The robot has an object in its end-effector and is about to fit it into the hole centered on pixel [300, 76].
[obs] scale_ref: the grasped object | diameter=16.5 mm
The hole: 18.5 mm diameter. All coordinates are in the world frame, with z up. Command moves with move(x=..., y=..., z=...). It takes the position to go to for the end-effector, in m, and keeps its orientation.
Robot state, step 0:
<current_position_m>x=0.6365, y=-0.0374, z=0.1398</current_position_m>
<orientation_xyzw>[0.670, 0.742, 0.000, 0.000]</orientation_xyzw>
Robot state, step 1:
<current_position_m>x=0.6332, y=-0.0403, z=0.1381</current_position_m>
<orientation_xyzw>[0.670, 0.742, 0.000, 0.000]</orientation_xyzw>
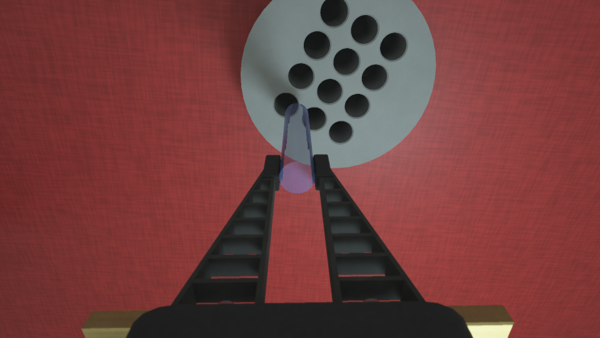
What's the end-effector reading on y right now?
-0.0403 m

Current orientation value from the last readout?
[0.670, 0.742, 0.000, 0.000]

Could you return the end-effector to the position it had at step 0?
move(x=0.6365, y=-0.0374, z=0.1398)
